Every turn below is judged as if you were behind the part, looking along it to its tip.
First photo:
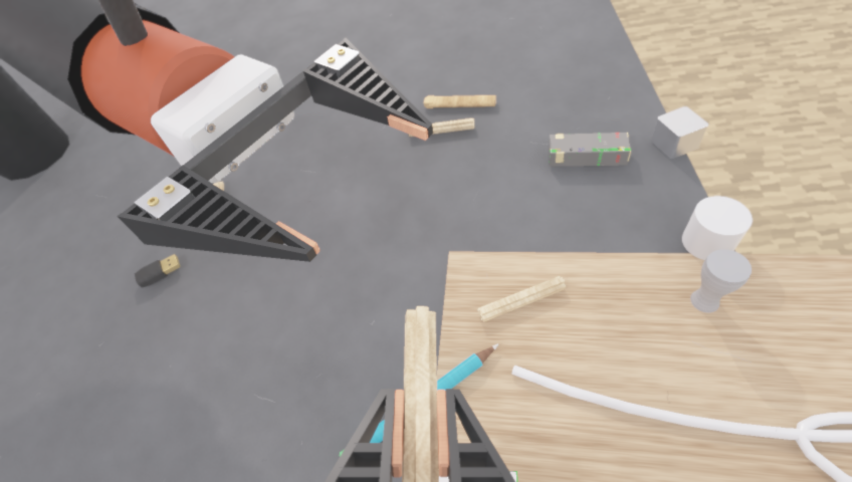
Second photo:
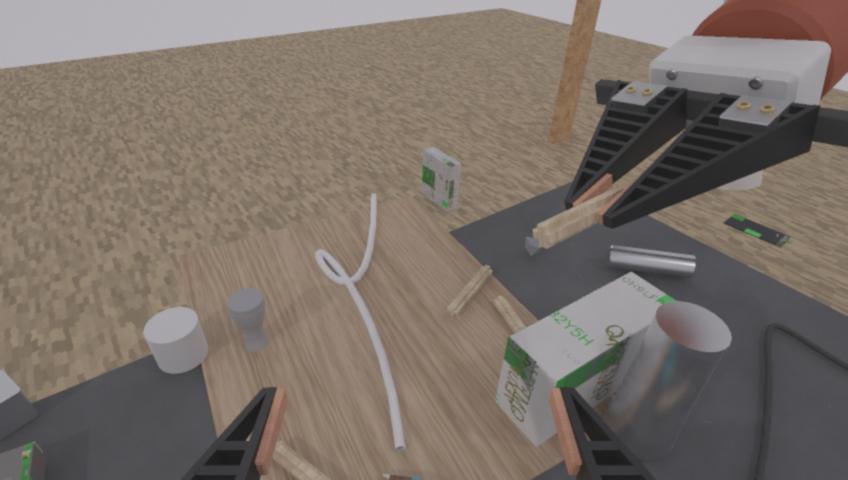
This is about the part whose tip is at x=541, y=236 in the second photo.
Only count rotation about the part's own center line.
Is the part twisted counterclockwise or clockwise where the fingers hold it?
clockwise

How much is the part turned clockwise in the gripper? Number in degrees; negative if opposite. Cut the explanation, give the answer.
9.6
